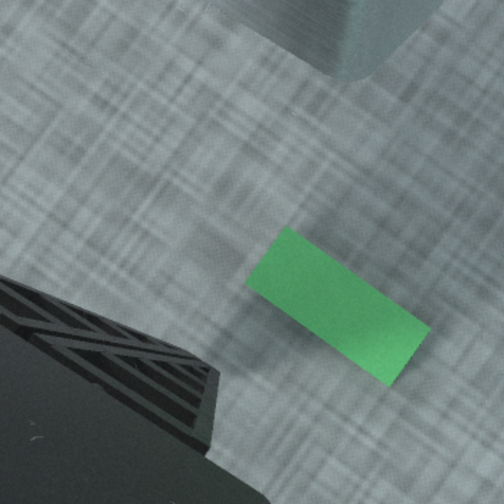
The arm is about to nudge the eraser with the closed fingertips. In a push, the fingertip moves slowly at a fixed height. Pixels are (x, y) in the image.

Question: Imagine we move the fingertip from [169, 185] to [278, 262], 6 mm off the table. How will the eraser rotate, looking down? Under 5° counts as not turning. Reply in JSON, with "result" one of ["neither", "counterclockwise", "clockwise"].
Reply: {"result": "neither"}
